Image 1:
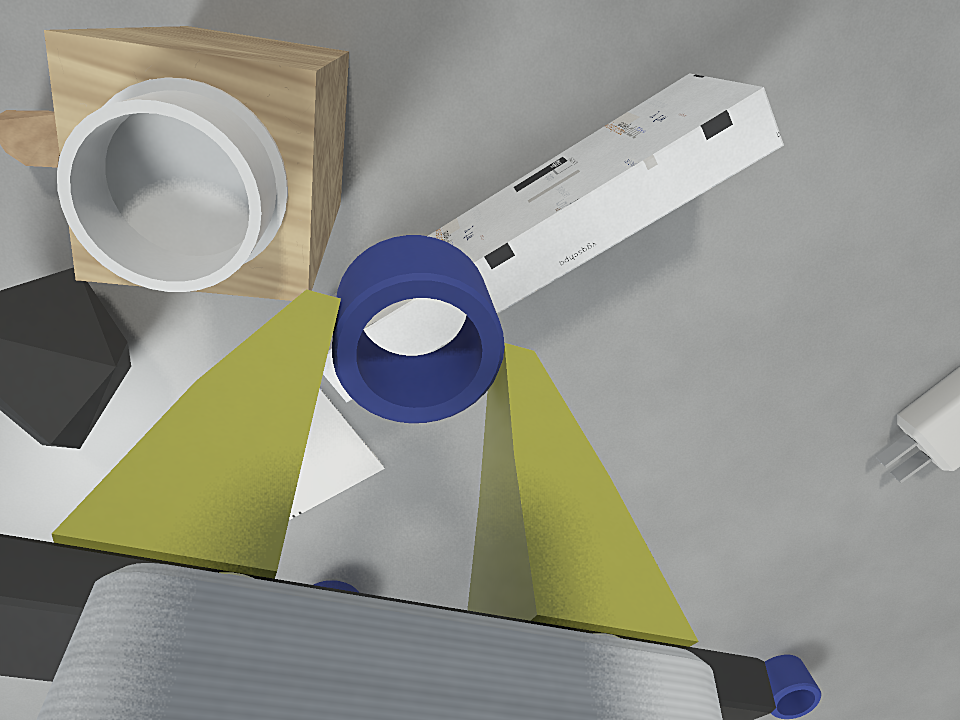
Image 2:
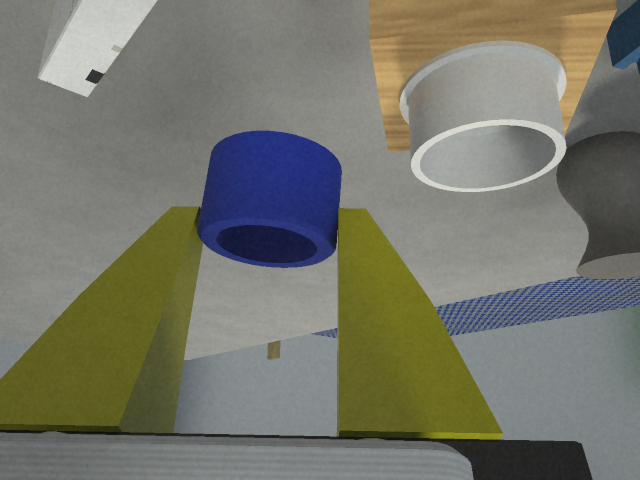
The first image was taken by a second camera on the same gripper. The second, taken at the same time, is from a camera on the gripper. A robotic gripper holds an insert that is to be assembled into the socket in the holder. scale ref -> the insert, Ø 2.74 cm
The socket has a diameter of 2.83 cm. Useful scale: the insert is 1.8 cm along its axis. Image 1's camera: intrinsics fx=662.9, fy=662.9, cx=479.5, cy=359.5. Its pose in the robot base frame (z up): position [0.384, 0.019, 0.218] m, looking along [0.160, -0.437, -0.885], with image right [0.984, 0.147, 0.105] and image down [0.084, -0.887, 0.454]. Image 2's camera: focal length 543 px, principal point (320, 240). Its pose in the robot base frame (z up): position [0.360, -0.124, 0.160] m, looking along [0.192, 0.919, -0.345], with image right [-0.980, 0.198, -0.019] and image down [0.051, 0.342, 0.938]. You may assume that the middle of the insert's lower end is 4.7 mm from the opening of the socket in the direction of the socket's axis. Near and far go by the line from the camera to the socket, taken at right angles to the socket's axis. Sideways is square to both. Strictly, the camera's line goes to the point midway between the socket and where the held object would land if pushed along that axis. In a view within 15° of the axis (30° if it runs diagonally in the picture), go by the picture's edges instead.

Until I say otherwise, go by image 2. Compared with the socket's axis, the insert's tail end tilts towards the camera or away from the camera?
towards
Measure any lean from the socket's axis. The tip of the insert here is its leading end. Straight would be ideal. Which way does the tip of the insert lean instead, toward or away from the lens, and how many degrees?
Away from the lens, 2.4°
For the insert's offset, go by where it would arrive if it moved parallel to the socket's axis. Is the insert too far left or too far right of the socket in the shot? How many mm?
Left, 44.3 mm
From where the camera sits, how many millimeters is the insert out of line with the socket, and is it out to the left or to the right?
44.3 mm, to the left
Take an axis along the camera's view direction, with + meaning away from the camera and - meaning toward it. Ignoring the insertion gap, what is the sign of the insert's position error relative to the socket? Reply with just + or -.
-
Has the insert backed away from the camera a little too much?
No
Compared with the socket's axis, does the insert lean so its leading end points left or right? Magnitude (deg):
right, 3.2 deg
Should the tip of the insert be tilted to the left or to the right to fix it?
The tip should be tilted to the left.
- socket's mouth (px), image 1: (161, 202)
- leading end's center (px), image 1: (413, 307)
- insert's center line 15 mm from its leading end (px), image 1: (419, 347)
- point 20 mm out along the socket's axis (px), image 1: (116, 236)
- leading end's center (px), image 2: (276, 167)
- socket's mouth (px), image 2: (485, 160)
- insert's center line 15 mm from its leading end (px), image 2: (268, 233)
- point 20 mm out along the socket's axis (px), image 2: (494, 247)
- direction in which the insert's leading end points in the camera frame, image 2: [0.08, -0.92, 0.38]
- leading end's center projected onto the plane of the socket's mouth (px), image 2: (277, 148)
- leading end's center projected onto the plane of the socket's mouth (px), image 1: (412, 298)
